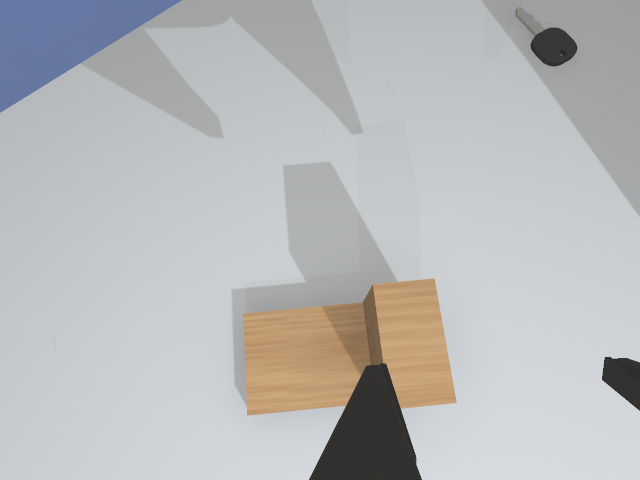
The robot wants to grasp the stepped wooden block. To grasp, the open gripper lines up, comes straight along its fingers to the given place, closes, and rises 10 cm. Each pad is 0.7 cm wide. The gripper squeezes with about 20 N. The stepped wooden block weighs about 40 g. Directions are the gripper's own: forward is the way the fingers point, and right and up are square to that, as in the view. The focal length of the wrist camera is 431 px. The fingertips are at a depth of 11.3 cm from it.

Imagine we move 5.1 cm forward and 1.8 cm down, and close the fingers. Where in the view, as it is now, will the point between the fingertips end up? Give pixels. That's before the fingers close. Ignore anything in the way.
(439, 345)

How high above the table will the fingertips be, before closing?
2.9 cm

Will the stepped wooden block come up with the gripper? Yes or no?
Yes
